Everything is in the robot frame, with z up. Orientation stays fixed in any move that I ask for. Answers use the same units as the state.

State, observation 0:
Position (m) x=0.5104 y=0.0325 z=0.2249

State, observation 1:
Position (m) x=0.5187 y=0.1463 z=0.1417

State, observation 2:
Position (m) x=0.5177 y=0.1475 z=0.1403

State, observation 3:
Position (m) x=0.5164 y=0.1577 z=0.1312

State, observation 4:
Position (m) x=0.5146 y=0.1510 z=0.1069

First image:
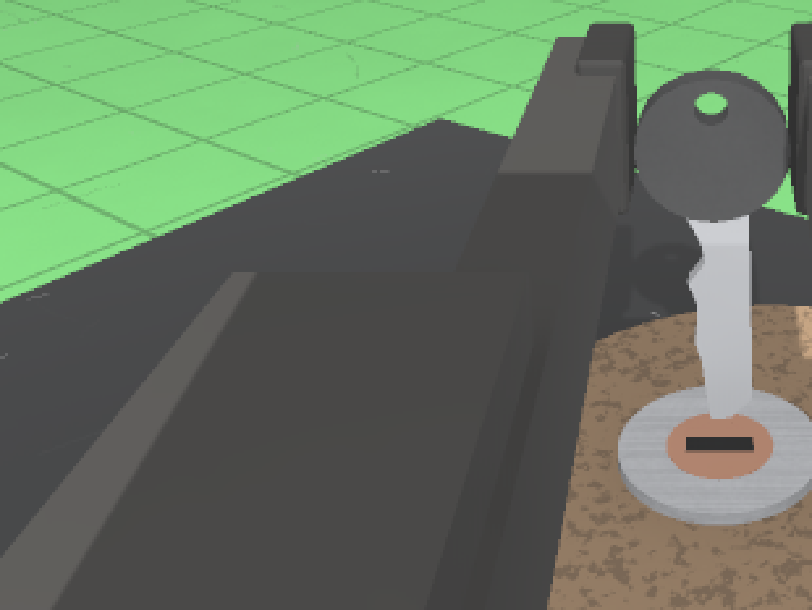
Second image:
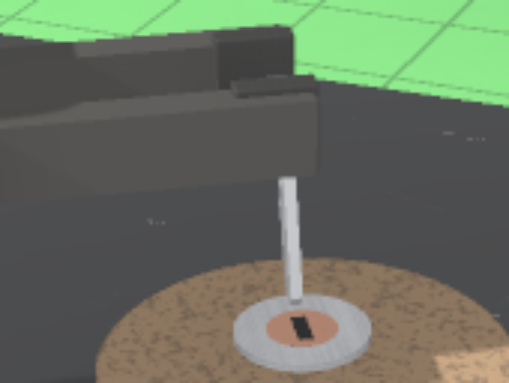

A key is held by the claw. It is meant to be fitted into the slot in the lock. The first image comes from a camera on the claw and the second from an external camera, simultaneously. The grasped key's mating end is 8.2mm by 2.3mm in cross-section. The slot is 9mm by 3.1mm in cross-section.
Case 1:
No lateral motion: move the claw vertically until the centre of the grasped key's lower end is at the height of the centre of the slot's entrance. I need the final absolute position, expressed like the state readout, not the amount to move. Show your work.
Now at x=0.5146 y=0.1510 z=0.1069
Move by x=0.0000 y=0.0000 z=-0.0061
x: 0.5146 + 0.0000 = 0.5146
y: 0.1510 + 0.0000 = 0.1510
z: 0.1069 - 0.0061 = 0.1008
Answer: x=0.5146 y=0.1510 z=0.1008
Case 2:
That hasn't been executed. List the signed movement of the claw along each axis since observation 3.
x=-0.0018 y=-0.0067 z=-0.0243
